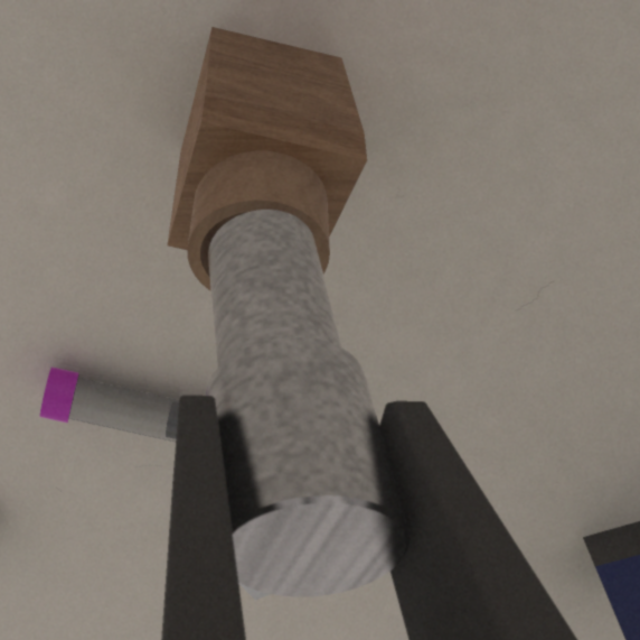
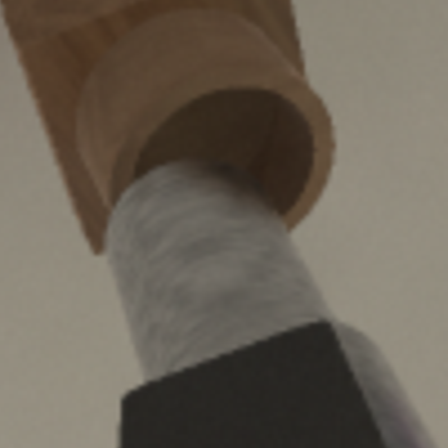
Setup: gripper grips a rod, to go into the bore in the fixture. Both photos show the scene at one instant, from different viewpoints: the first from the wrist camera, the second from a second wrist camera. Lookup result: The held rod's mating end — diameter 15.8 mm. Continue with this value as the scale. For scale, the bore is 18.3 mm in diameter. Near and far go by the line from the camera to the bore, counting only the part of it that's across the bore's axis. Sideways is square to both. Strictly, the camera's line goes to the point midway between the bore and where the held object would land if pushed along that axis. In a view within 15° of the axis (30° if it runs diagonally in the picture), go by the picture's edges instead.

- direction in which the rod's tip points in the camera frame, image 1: [0.01, -0.69, 0.72]
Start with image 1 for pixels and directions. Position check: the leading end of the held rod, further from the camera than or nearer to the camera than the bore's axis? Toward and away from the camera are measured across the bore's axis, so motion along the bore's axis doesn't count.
nearer
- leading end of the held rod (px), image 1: [261, 253]
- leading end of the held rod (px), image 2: [190, 235]
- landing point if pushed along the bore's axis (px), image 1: [262, 229]
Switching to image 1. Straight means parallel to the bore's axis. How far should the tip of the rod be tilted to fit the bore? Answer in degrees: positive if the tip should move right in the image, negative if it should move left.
+7.5°
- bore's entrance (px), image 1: [257, 256]
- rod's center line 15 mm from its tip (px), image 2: [228, 327]
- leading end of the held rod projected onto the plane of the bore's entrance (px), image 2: [171, 202]
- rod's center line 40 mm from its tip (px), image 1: [300, 480]
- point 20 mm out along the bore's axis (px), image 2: [308, 299]
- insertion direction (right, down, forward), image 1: [0.13, -0.74, 0.66]
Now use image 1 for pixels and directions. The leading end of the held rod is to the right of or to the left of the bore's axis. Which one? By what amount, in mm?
right, 1 mm
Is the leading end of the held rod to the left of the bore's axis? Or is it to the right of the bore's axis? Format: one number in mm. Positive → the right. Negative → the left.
1
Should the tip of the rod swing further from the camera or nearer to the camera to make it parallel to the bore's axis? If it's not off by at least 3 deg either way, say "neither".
nearer
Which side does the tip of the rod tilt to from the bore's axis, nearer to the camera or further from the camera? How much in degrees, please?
further, 3.8 deg
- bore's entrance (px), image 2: [223, 173]
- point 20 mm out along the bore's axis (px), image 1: [252, 352]
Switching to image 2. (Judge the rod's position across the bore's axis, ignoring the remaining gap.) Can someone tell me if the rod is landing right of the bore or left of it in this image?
It's landing left of it.
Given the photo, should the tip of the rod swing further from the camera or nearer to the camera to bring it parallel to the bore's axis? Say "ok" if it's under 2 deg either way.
nearer
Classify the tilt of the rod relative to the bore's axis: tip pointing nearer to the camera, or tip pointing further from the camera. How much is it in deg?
further, 7.4 deg
